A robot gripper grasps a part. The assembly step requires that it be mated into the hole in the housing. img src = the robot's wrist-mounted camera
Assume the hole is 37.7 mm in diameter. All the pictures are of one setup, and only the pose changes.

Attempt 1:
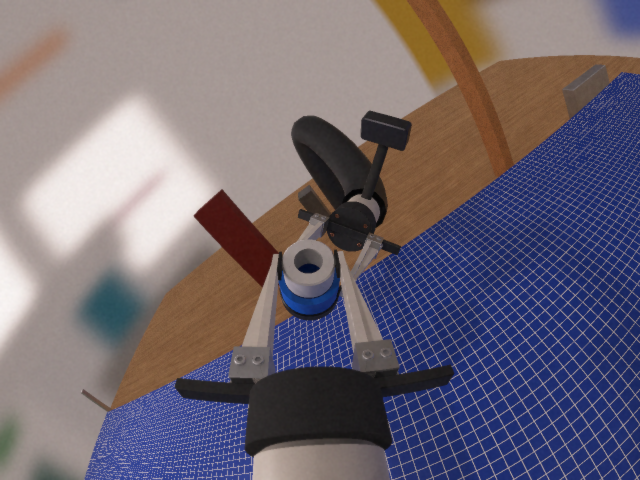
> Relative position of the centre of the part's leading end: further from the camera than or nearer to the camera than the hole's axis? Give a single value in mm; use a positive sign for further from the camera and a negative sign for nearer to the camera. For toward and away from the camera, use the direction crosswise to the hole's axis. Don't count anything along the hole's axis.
0.0
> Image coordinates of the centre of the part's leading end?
(309, 274)
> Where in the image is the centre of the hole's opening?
(309, 276)

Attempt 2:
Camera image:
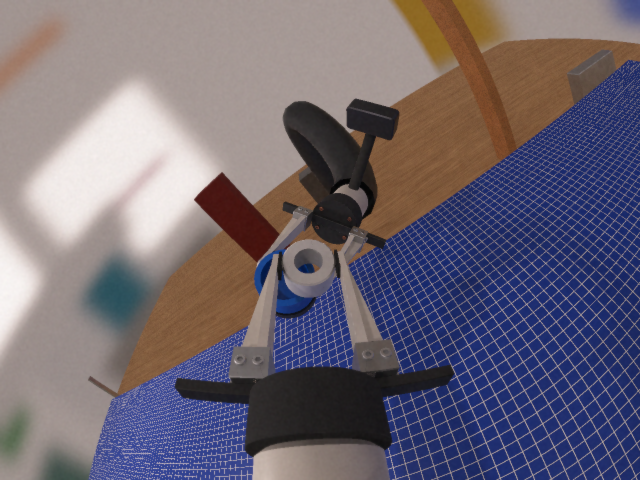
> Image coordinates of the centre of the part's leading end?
(309, 274)
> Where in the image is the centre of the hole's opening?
(284, 276)

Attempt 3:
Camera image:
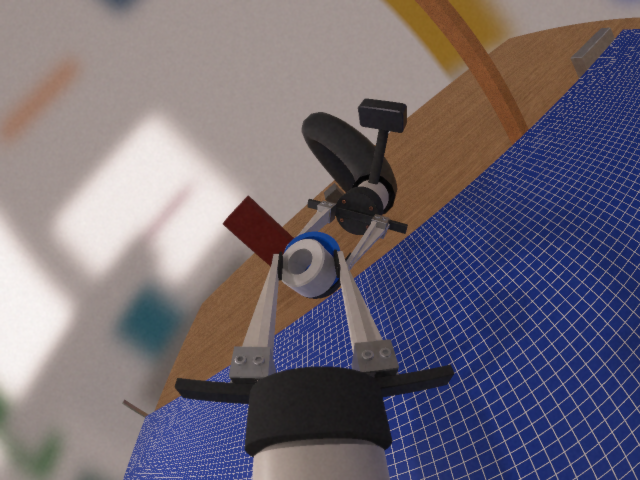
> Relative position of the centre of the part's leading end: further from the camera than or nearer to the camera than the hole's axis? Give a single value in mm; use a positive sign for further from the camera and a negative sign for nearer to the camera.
-21.2
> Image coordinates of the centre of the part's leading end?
(314, 273)
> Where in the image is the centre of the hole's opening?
(311, 255)

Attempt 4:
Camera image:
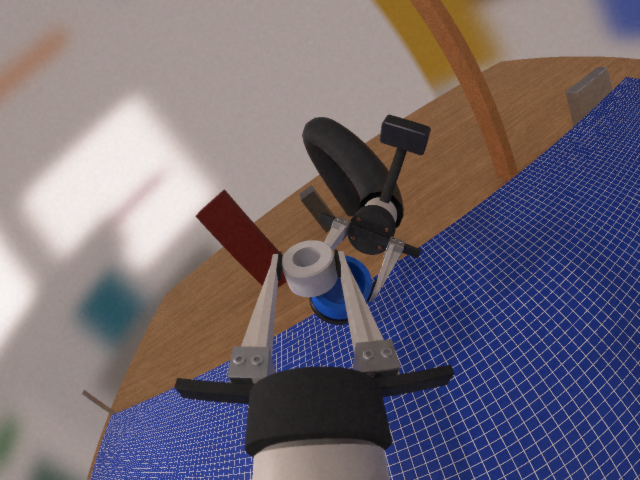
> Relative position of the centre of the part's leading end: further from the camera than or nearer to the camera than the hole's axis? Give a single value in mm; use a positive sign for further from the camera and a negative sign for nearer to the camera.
-2.4
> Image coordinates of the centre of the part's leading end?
(312, 277)
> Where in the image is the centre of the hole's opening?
(341, 281)

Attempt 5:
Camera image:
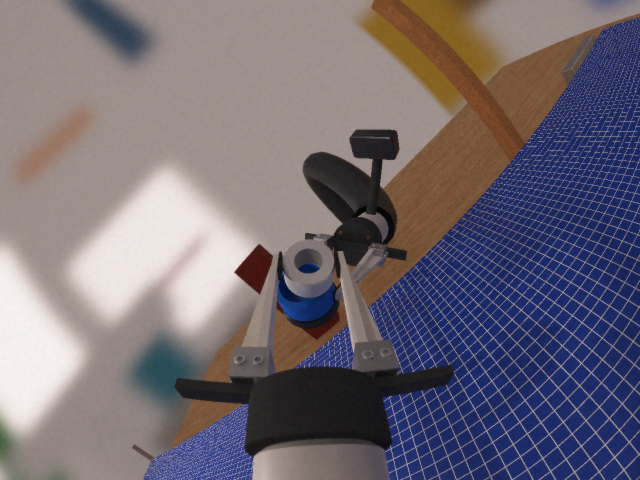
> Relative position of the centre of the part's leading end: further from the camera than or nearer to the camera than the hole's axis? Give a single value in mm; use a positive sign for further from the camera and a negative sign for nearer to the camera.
-2.7
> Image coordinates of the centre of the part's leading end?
(309, 274)
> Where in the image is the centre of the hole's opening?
(301, 282)

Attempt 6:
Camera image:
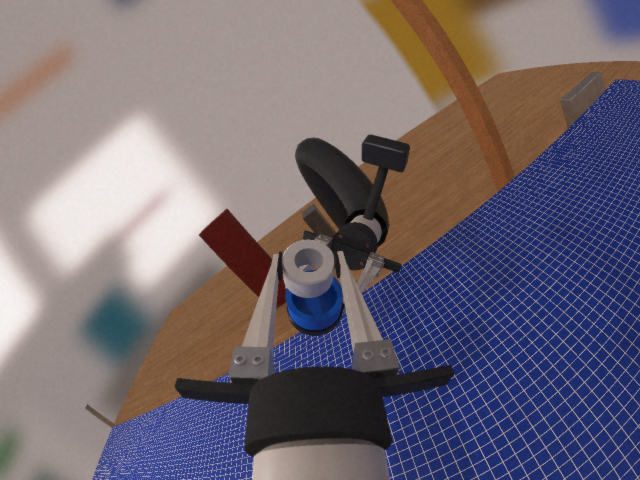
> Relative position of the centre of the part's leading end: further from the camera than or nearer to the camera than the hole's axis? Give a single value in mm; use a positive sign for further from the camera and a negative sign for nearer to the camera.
4.3
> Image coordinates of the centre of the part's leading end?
(308, 275)
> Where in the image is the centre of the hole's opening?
(314, 294)

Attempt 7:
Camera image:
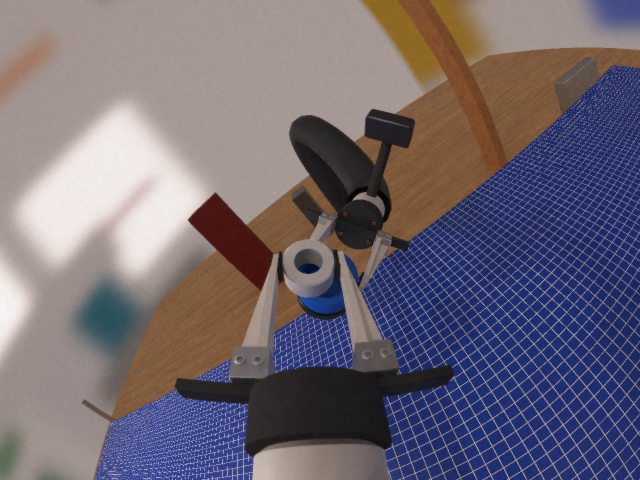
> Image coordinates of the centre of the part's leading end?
(308, 274)
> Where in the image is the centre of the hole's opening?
(327, 275)

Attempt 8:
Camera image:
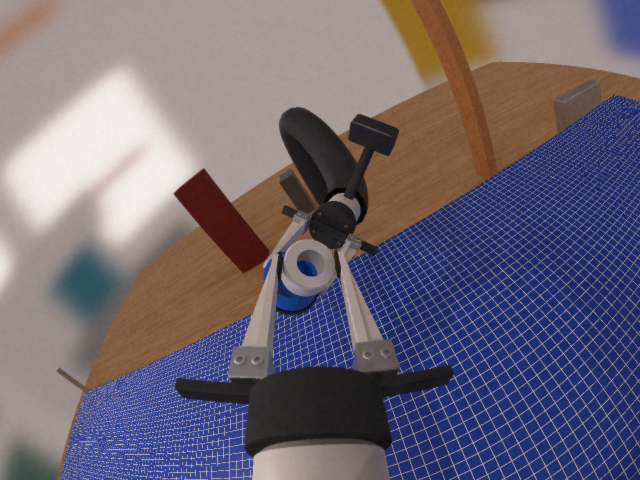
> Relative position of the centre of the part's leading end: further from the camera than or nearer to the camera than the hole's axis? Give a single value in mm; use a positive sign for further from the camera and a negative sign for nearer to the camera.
-3.1
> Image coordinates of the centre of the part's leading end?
(304, 272)
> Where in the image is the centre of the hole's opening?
(292, 276)
